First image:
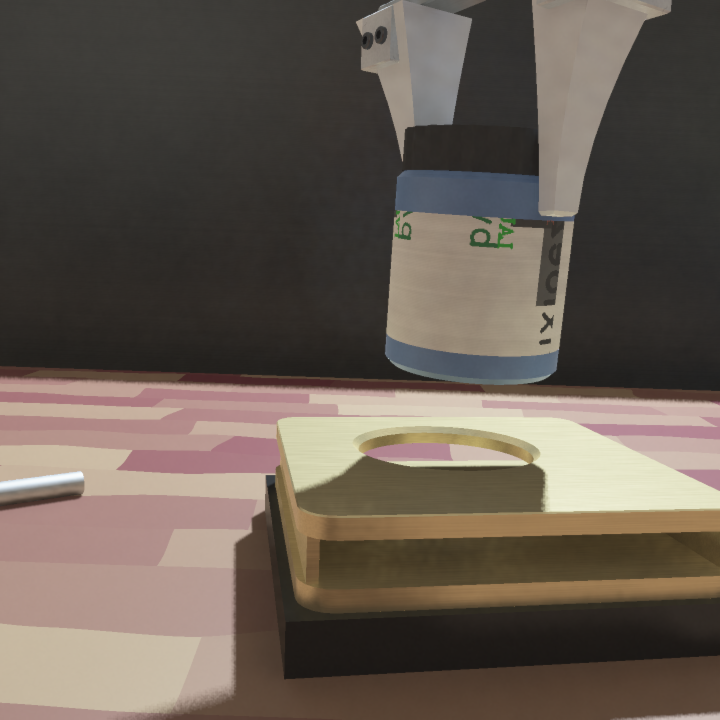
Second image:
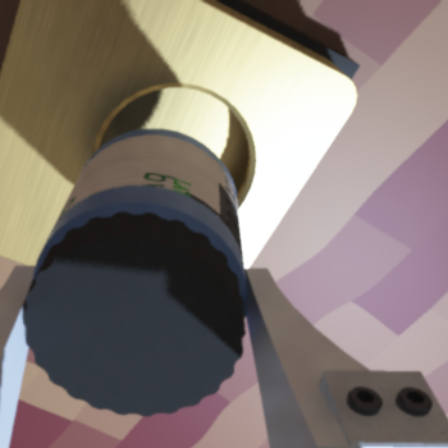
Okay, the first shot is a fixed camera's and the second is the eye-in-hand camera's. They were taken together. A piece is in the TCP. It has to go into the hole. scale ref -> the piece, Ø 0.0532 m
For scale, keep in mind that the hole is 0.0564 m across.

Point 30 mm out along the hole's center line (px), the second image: (177,205)
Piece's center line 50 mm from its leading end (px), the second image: (140,289)
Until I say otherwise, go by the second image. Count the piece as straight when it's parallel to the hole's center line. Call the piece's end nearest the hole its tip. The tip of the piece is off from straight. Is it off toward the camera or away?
away
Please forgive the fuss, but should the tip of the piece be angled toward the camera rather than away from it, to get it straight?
Yes
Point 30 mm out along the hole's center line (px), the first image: (449,354)
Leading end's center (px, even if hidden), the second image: (155,207)
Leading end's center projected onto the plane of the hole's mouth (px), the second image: (154,174)
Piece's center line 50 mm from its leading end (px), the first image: (484,202)
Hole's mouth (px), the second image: (173,169)
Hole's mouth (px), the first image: (445,445)
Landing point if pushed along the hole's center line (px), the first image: (464,449)
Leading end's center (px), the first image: (469,365)
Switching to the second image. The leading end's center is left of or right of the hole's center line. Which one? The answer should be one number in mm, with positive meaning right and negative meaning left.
-7.2
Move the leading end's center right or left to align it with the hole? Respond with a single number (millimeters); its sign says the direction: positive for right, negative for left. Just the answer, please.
+7.2
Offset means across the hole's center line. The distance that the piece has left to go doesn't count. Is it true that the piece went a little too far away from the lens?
Yes
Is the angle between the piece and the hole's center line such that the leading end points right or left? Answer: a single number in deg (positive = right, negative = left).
+5
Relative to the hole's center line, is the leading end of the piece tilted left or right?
Right
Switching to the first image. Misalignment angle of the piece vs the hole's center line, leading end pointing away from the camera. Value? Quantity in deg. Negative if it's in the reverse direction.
+5
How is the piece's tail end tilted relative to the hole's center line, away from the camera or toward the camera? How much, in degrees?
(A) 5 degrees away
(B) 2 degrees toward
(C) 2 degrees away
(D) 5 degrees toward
D
